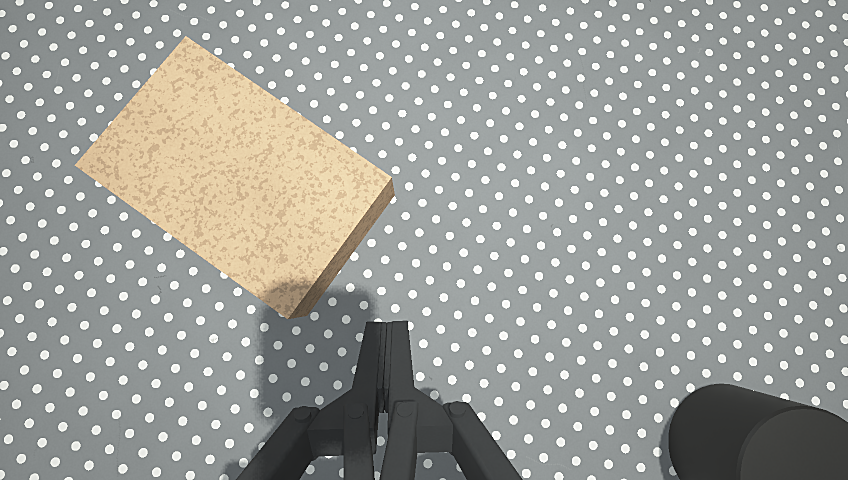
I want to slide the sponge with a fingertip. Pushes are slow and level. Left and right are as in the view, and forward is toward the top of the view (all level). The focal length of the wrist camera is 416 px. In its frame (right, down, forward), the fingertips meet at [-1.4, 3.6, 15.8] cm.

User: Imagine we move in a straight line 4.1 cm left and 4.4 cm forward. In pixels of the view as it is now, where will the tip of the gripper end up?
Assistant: [283, 219]

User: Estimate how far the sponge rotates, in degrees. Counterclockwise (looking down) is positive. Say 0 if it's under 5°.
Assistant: 0
